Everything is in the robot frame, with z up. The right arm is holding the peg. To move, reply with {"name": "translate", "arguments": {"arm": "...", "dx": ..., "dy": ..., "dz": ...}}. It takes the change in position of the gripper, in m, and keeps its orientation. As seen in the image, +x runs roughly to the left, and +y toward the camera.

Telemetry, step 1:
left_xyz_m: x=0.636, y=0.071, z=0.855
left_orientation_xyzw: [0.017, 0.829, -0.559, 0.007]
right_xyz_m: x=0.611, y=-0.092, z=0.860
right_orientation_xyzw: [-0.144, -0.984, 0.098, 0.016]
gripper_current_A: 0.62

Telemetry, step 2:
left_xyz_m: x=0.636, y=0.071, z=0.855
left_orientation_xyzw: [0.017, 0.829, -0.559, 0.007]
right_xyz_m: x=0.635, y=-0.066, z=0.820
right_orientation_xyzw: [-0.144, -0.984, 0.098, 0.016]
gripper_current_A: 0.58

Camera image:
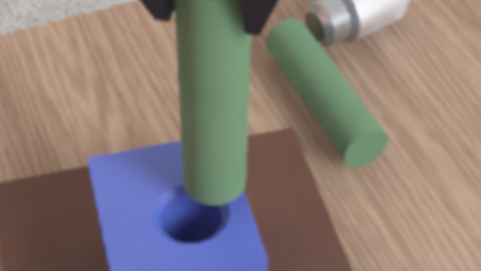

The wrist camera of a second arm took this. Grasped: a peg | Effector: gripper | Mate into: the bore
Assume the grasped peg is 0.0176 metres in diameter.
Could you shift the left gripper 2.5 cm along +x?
{"name": "translate", "arguments": {"arm": "left", "dx": 0.025, "dy": 0.000, "dz": 0.000}}
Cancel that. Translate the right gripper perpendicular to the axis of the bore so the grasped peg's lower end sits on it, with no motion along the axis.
{"name": "translate", "arguments": {"arm": "right", "dx": 0.007, "dy": 0.008, "dz": 0.000}}
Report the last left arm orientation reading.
[0.017, 0.829, -0.559, 0.007]
